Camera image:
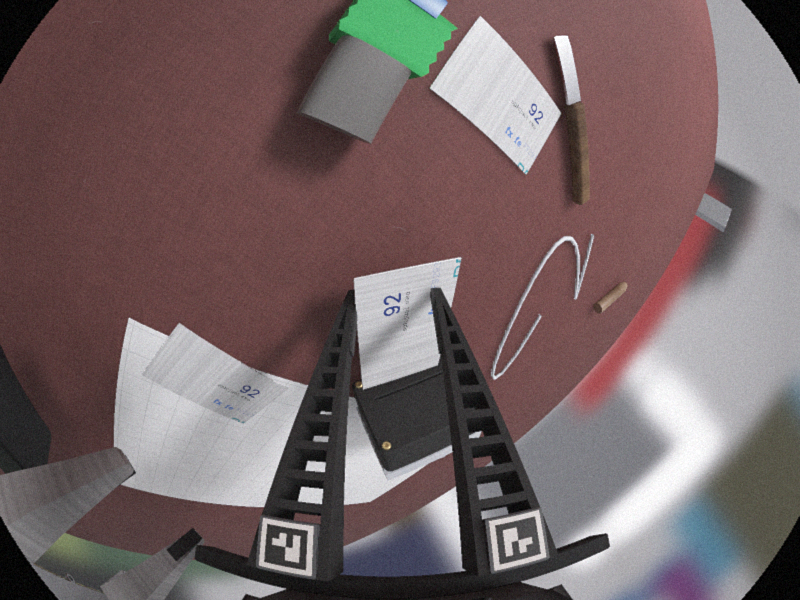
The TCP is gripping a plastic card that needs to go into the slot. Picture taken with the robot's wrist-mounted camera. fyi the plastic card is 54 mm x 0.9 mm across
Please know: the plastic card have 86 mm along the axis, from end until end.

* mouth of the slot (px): x=410, y=385
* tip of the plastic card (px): x=401, y=376
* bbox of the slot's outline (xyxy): [375, 371, 443, 399]
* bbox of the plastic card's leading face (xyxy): [364, 364, 435, 389]
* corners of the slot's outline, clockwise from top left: x=375, y=397, x=442, y=371, x=443, y=372, x=376, y=399
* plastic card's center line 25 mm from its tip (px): x=403, y=353
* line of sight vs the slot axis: 34 degrees
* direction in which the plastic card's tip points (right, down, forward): [-0.05, 0.77, 0.64]
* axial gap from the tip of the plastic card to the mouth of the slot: 0.0139 m
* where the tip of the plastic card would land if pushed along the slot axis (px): x=402, y=388
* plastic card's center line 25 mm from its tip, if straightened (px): x=400, y=352

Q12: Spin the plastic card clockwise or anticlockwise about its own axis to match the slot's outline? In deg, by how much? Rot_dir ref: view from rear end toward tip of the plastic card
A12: anticlockwise, 1 degree

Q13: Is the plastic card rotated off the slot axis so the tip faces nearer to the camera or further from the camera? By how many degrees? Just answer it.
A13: further, 1 degree

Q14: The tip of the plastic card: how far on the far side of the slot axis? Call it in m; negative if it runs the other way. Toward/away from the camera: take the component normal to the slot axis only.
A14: -0.0023

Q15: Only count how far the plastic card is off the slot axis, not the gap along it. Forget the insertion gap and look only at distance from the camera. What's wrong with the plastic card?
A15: Too close to the camera.

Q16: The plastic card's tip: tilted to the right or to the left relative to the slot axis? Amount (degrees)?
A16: left, 5 degrees

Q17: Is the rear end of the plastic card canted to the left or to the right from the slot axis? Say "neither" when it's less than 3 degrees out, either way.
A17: right

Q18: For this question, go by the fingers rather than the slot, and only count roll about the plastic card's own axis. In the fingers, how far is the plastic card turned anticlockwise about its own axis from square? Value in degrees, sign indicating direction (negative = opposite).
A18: 22
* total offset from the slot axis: 0.0063 m
